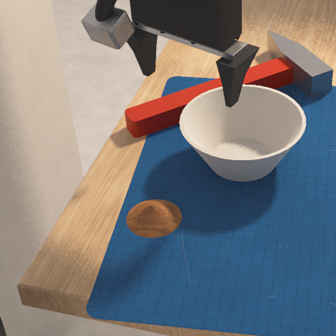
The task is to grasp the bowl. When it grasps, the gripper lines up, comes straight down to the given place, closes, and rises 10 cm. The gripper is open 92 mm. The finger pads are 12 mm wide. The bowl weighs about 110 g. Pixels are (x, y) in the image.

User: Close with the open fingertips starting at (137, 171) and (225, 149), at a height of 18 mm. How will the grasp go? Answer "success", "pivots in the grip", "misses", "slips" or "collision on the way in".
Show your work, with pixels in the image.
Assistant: Way in: clear.
The fingers overlap it by 33 mm from their tips.
Width at the pads: 26 mm
Once gripped, the pads press on it about 20° from head-on.
Weight: about 110 g
Center of mass: (242, 142), 52 mm horizontally from the middle of where it's gripped
That's more twist than the pads can resist.
Answer: pivots in the grip
